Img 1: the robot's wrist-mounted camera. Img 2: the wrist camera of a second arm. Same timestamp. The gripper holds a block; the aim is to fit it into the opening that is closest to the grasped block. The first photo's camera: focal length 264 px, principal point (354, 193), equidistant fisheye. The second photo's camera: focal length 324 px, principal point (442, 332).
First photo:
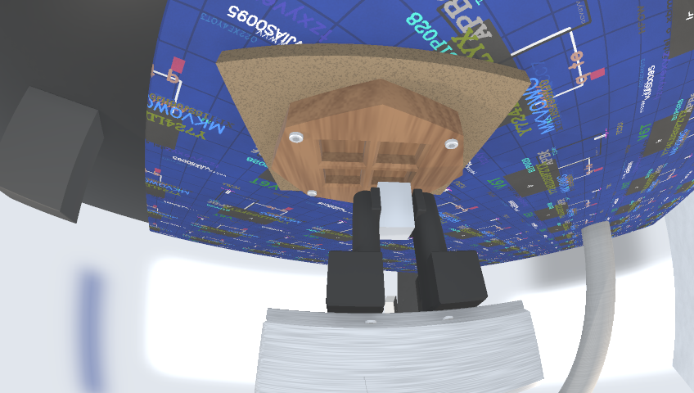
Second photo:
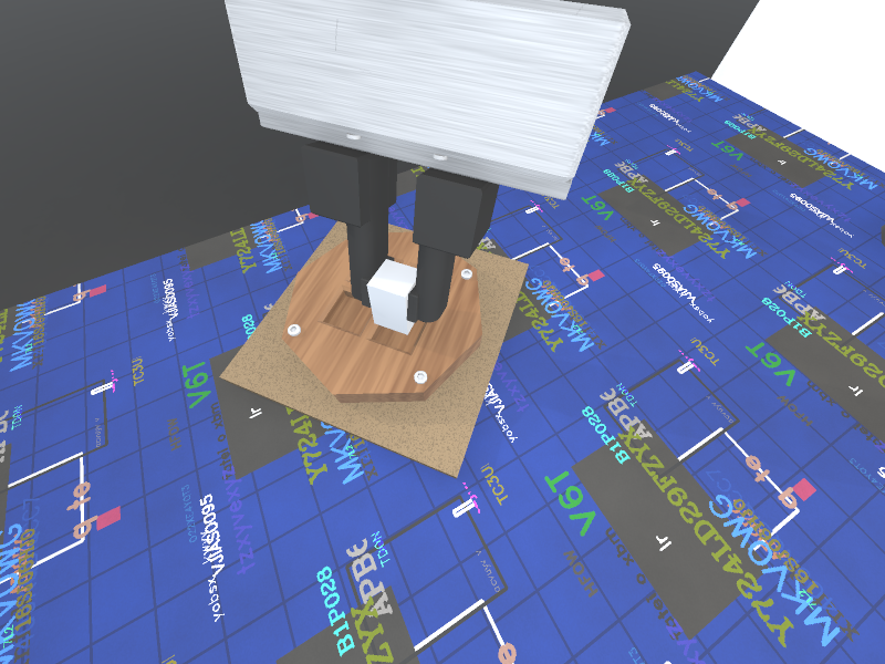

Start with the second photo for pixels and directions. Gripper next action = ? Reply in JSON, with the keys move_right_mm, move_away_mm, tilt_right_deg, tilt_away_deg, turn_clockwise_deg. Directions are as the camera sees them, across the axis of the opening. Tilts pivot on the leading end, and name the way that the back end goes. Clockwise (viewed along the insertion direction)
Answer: {"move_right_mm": -1.3, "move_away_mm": -1.9, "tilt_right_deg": -5, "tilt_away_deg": -7, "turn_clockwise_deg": 0}
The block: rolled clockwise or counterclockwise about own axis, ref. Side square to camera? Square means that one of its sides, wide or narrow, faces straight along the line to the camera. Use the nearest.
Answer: Clockwise
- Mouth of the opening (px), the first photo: (390, 180)
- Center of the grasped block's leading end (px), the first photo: (391, 190)
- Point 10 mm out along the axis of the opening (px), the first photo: (391, 194)
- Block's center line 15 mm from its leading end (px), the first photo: (393, 211)
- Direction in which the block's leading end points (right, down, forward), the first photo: [0.01, -0.86, 0.51]
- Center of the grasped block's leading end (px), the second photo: (398, 316)
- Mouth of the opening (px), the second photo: (399, 326)
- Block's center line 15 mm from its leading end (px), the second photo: (397, 297)
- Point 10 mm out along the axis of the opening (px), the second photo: (396, 317)
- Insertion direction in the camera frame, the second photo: [0.00, 0.48, 0.88]
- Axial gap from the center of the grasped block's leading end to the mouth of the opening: 8 mm
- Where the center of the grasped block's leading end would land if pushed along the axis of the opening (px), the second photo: (400, 323)
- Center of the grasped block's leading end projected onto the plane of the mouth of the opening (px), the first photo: (391, 179)
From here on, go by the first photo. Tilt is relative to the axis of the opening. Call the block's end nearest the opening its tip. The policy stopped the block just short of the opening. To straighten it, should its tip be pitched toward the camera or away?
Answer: Its tip should be pitched toward the camera.
